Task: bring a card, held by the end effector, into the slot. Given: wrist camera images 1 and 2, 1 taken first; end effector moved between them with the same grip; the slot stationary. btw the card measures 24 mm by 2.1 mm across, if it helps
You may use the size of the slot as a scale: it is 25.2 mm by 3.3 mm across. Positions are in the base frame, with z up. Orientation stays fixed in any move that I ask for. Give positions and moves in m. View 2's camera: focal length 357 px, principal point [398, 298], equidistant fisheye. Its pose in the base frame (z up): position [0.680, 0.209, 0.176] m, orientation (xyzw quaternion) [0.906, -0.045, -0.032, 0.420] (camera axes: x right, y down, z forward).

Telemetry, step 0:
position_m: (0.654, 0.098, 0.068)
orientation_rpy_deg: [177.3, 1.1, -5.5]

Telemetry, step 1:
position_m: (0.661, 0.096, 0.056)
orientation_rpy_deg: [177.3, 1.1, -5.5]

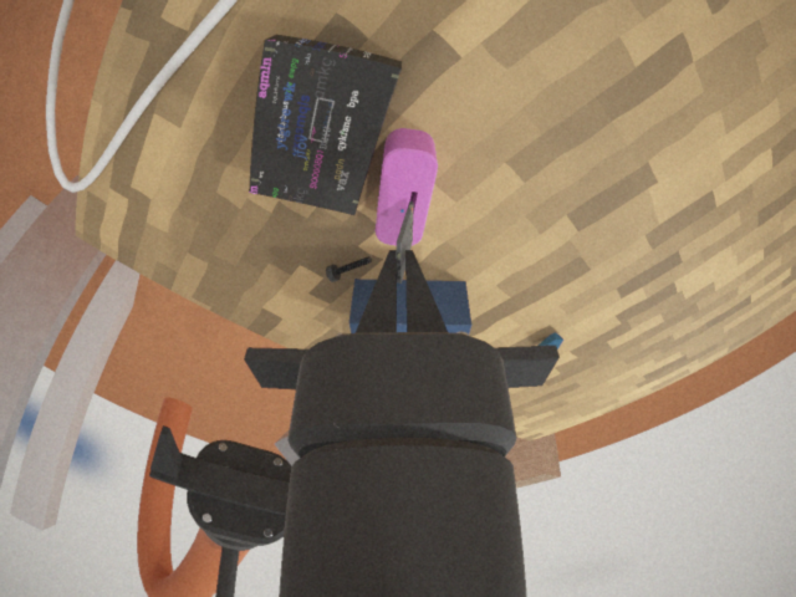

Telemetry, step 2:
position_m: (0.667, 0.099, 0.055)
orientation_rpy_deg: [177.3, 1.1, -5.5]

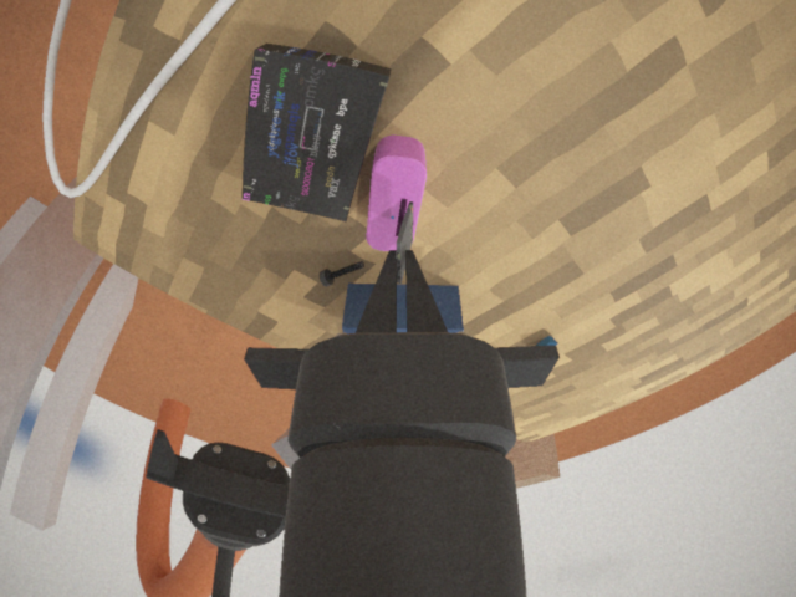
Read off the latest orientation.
[177.3, 1.1, -5.5]
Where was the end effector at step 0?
(0.654, 0.098, 0.068)
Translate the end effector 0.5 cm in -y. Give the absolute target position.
(0.667, 0.094, 0.055)
